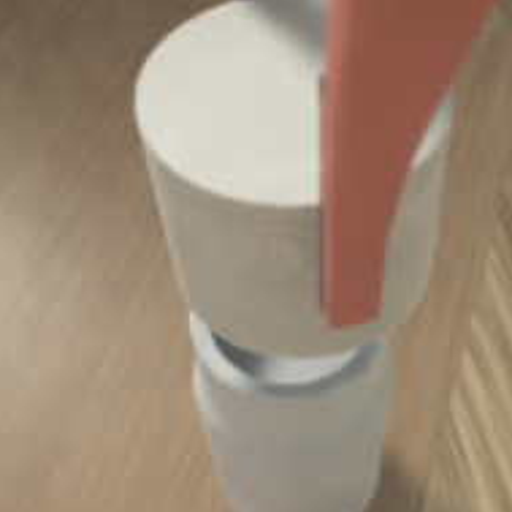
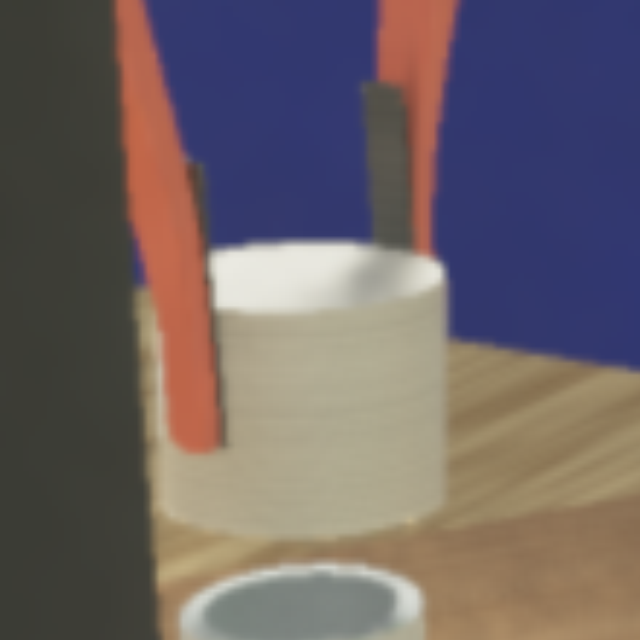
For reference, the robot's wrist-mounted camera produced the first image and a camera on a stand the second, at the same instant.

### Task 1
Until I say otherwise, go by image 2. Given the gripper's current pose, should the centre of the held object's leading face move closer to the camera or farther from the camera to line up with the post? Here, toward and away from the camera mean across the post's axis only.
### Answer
farther
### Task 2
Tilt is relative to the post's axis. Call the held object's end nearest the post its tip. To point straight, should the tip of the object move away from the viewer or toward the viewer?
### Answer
away
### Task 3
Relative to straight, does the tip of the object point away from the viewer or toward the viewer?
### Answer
toward
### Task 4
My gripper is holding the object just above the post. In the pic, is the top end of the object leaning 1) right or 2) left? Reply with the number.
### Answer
1
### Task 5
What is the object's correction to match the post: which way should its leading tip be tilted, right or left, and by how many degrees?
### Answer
Right, 3 degrees
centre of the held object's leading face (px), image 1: (304, 253)
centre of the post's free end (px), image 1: (289, 311)
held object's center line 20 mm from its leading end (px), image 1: (298, 152)
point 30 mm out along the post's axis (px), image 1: (282, 192)
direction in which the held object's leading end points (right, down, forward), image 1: [-0.01, 0.55, 0.84]
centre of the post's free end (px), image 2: (299, 606)
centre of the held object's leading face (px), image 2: (303, 499)
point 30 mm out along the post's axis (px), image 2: (282, 394)
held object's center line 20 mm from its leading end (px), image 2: (299, 353)
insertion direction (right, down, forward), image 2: [0.10, 0.91, 0.40]
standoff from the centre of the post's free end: 15.8 mm
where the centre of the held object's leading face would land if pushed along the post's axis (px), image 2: (312, 610)
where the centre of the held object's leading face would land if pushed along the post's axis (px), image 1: (306, 310)
